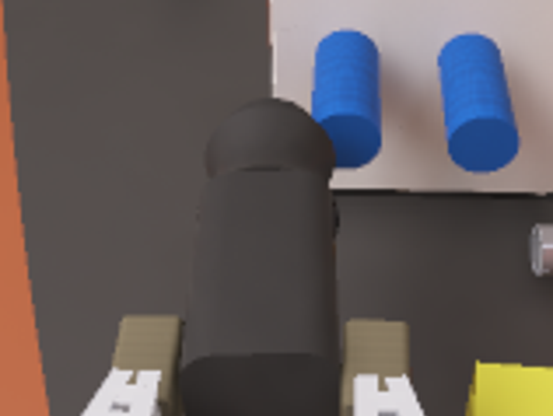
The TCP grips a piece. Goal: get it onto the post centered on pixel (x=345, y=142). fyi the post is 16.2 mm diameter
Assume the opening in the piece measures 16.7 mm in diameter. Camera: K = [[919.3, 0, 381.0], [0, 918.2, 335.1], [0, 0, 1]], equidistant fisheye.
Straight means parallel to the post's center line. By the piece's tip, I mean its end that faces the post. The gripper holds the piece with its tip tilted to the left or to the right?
The tip is tilted to the left.

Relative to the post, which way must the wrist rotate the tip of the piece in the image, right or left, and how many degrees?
Right, 2.6 degrees

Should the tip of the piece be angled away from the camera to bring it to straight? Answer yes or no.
no

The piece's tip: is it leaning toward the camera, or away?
away

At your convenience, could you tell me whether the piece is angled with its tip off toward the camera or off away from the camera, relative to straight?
Away

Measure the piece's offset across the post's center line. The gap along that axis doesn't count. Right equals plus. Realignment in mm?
16 mm
